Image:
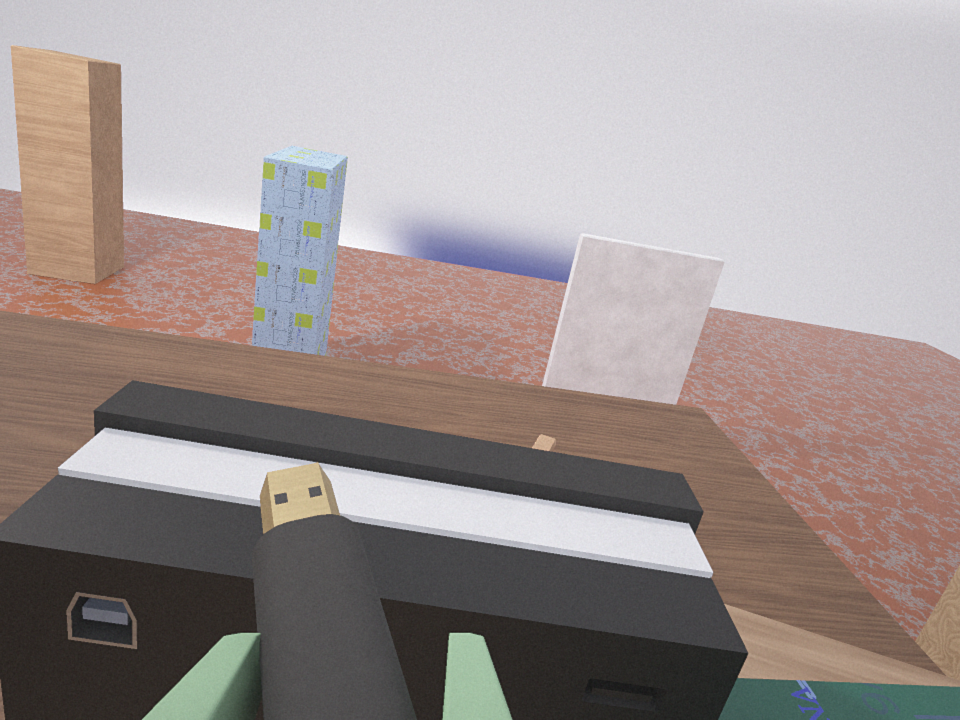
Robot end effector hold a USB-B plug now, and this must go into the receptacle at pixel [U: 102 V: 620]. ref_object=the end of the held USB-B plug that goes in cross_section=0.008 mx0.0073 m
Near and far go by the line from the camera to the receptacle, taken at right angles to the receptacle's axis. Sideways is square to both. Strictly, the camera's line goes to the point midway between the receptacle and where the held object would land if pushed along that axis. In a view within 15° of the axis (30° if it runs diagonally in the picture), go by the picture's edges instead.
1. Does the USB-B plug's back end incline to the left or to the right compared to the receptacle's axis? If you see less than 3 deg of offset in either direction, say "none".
right
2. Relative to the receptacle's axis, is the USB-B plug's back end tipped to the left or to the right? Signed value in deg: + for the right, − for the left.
19
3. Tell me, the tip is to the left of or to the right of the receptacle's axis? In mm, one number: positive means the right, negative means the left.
11.9
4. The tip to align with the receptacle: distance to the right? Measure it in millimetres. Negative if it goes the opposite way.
-11.9
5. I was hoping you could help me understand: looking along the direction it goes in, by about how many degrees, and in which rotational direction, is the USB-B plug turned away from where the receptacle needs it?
11° counterclockwise
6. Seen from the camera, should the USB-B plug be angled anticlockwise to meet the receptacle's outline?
No
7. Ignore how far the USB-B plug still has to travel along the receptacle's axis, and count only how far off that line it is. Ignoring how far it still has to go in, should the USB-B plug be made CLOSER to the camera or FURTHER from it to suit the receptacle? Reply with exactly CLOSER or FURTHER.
FURTHER
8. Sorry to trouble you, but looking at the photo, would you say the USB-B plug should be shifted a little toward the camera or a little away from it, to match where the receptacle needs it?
away
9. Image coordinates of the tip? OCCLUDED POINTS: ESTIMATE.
[296, 492]
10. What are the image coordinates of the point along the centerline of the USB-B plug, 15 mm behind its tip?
[313, 582]
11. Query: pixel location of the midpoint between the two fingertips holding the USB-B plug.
[357, 652]
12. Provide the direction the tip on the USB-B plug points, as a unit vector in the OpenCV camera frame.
[-0.35, -0.40, 0.85]
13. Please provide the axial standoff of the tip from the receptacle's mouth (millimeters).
8.9
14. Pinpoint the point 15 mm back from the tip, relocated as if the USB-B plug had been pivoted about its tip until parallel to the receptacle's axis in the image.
[253, 582]
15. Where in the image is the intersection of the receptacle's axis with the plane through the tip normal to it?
[64, 670]
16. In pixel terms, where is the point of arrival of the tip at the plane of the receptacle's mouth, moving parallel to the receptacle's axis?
[314, 453]
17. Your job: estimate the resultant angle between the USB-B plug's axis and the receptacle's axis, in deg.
21
